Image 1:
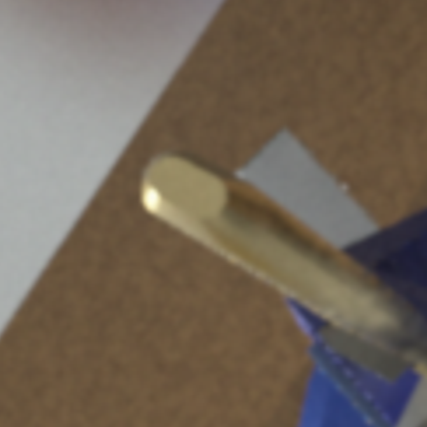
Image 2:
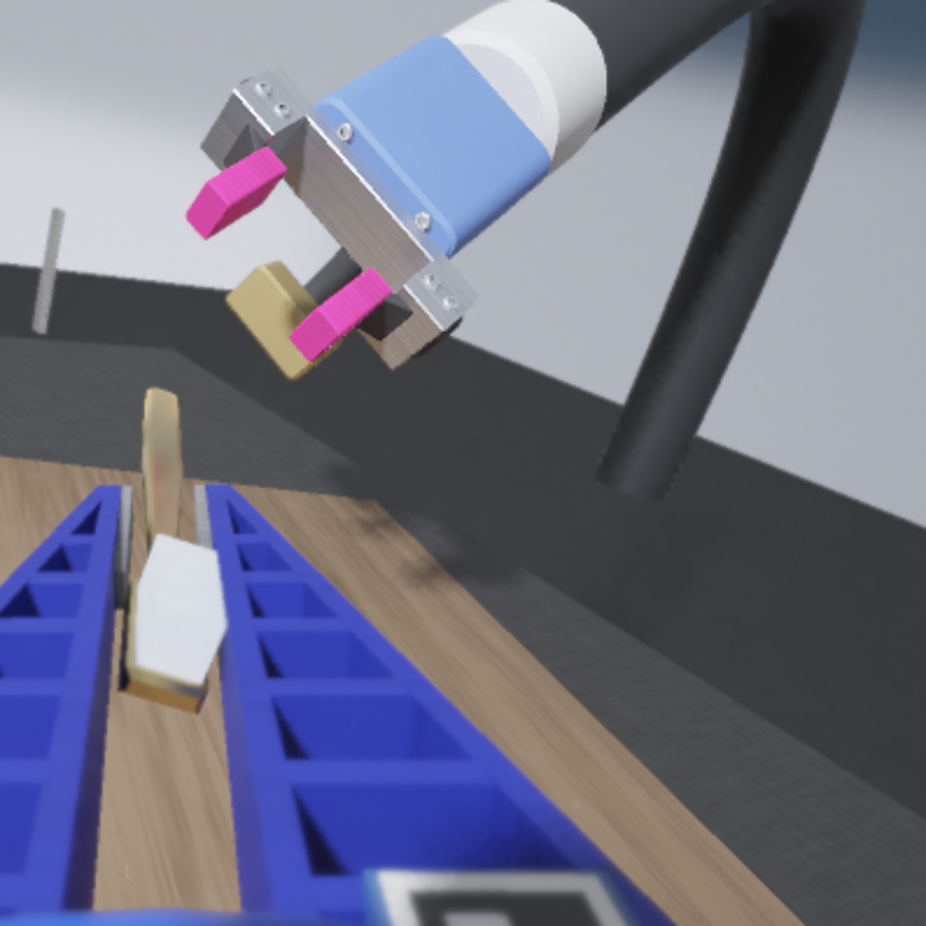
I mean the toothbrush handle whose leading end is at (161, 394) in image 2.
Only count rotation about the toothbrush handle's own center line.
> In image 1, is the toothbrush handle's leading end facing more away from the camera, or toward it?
Toward
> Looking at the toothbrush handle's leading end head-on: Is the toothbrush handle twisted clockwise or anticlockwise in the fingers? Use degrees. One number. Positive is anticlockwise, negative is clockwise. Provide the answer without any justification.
19
